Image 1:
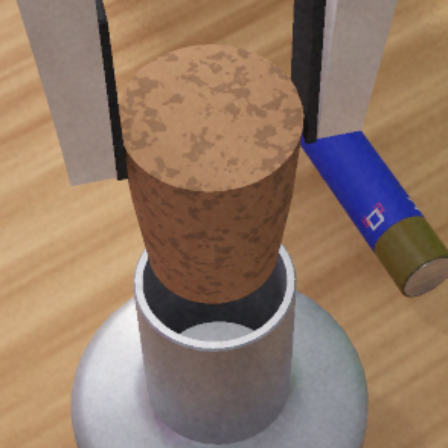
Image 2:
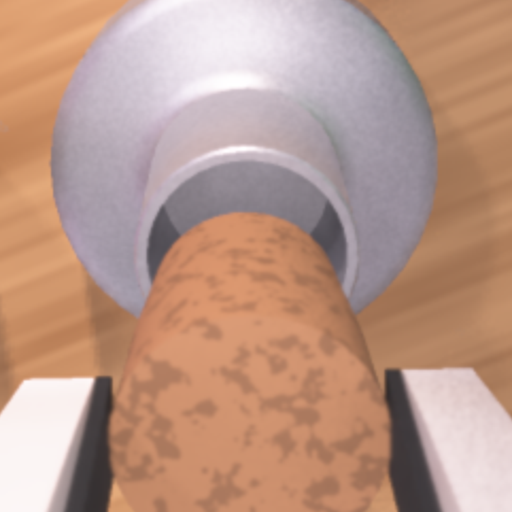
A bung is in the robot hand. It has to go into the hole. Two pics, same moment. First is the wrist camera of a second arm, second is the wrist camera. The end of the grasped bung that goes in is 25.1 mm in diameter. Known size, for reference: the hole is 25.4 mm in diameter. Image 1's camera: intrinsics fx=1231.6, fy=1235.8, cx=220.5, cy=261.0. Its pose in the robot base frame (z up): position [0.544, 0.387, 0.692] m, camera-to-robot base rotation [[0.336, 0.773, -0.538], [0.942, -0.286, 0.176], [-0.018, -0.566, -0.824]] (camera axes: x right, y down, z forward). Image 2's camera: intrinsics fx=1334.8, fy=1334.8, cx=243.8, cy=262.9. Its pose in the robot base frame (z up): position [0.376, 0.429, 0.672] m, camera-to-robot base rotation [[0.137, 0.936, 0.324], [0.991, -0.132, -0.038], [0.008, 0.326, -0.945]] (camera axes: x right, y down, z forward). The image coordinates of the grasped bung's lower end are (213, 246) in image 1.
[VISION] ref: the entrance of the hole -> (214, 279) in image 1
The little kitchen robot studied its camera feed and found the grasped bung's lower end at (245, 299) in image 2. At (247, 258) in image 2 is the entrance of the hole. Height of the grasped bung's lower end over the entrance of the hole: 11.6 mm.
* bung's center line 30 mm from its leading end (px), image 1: (210, 135)
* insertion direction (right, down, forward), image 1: [0.02, 0.57, 0.82]
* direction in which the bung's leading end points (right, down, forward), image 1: [0.01, 0.53, 0.85]
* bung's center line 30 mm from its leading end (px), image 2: (249, 421)
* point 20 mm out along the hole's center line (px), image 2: (248, 315)
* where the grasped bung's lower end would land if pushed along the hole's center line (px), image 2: (245, 267)
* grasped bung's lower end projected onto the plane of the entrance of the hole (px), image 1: (214, 285)
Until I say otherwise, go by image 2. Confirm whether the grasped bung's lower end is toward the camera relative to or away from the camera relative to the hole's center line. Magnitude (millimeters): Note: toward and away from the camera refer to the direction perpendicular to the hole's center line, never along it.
away, 1.2 mm
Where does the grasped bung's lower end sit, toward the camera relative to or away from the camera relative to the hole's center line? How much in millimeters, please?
away, 1.2 mm
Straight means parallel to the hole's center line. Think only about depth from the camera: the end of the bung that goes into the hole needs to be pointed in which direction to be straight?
Away from the camera
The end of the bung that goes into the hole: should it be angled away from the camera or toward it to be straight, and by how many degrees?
Away from the camera, 3°
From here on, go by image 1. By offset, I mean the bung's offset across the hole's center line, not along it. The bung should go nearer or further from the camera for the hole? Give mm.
Further, 1.2 mm.
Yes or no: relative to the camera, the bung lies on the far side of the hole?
No
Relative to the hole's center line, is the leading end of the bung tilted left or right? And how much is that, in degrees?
left, 1°
